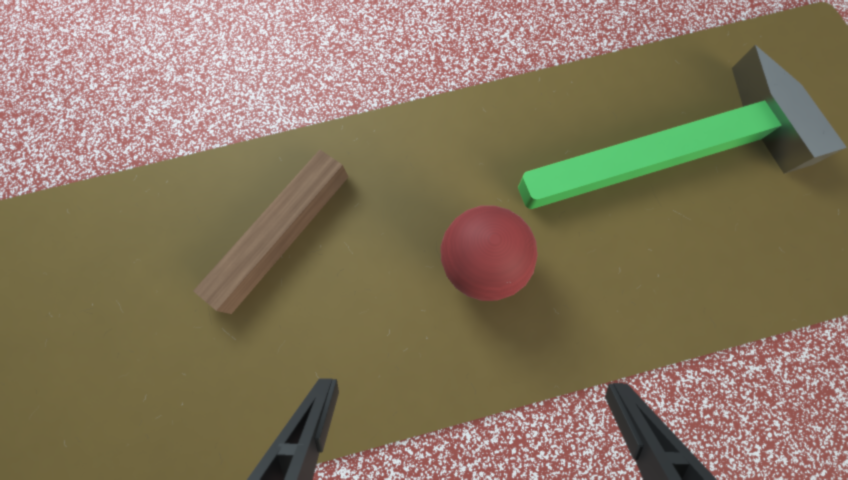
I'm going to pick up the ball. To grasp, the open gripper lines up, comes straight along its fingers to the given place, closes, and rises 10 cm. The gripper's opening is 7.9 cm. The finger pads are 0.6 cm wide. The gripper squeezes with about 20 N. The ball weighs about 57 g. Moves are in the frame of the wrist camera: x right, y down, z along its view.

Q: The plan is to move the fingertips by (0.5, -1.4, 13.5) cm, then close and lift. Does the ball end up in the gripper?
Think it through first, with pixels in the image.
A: Open fingertips: (391, 285) and (514, 286)
Their height above the table: 0.6 cm
Way in: clear.
The fingers overlap it by 1.9 cm from their tips.
They only catch its edge, so the first finger pushes it aside.
Answer: No.

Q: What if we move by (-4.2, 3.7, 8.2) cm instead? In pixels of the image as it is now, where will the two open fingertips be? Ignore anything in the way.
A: (291, 398) and (445, 400)

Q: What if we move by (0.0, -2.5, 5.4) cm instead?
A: (365, 283) and (547, 284)

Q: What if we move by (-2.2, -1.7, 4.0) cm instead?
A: (304, 305) and (502, 307)

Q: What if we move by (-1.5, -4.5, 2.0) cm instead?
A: (307, 236) and (534, 236)

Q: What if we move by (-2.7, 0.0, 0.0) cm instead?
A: (249, 385) and (514, 389)

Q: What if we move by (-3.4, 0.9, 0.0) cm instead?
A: (225, 415) and (490, 420)

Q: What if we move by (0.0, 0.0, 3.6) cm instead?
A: (358, 351) and (562, 354)
